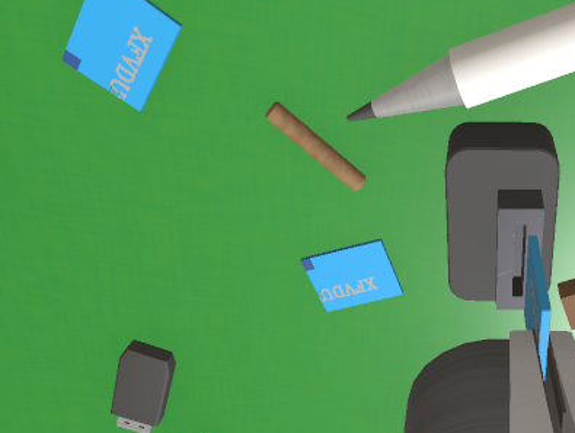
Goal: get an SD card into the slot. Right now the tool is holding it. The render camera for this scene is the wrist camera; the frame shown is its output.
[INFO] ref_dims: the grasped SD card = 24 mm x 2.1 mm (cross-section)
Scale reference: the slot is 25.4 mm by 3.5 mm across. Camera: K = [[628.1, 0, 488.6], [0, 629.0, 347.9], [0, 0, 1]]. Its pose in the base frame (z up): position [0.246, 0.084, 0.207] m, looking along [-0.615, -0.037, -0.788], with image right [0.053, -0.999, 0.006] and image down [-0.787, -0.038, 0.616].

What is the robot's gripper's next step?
Shift the SD card 3 mm left and 13 mm farther from the camera. Then push it straight in.
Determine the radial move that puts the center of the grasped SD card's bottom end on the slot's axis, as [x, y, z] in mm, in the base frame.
[-12.8, 0.6, 0.0]
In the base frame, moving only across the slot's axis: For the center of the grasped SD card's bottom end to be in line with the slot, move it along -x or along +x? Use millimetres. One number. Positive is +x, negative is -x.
-13
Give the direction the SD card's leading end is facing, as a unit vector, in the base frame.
[0.02, 0.03, -1.00]
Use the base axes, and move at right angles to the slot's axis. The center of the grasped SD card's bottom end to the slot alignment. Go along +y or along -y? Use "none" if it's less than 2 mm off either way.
none
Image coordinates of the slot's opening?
(519, 262)
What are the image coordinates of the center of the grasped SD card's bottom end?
(530, 276)
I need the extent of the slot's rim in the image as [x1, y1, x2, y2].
[512, 224, 526, 296]
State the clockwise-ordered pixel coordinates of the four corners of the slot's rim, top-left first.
(514, 224), (526, 224), (522, 296), (512, 296)
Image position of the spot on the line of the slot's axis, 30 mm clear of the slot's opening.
(523, 318)
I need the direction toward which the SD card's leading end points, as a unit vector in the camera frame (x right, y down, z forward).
[-0.04, -0.63, 0.78]
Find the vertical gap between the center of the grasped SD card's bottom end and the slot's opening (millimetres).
29
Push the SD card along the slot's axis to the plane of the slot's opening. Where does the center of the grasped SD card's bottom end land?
(524, 224)
